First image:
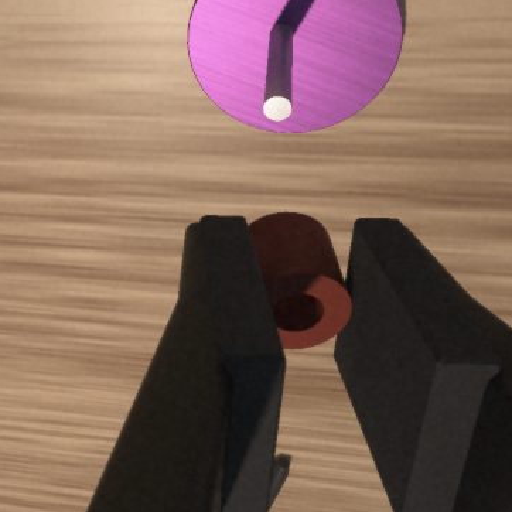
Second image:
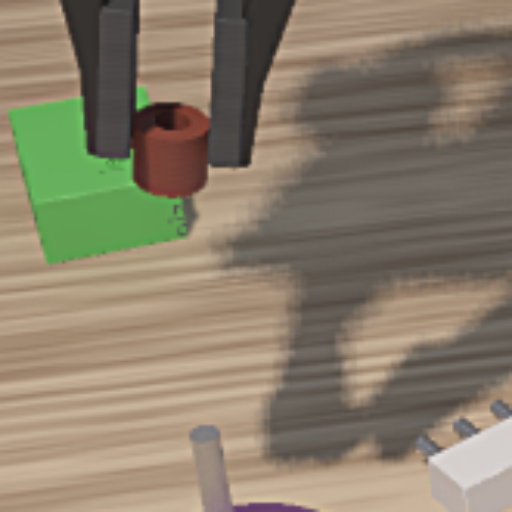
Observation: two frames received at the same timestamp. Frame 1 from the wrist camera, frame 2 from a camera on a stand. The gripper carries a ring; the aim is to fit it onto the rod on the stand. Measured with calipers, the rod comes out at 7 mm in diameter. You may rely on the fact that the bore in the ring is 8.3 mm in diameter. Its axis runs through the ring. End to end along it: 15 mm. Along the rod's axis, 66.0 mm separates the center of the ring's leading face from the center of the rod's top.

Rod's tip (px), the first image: (277, 108)
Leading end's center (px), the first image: (281, 248)
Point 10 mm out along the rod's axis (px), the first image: (276, 128)
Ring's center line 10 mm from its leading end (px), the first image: (291, 289)
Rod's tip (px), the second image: (204, 433)
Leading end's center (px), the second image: (169, 178)
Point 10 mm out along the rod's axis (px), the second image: (198, 400)
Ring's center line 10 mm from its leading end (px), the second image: (171, 141)
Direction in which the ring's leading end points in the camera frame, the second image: [-0.20, 0.79, 0.59]
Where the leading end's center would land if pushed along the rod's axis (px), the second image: (210, 408)
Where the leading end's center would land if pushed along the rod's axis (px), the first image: (287, 74)

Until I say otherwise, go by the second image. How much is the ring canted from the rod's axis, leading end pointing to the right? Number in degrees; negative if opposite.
-10

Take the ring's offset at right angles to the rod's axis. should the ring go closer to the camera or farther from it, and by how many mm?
closer to the camera, 9 mm

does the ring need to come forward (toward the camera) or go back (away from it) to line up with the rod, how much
forward, 9 mm

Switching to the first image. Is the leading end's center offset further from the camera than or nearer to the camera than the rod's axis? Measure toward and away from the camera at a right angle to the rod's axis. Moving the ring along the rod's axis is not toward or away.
Nearer
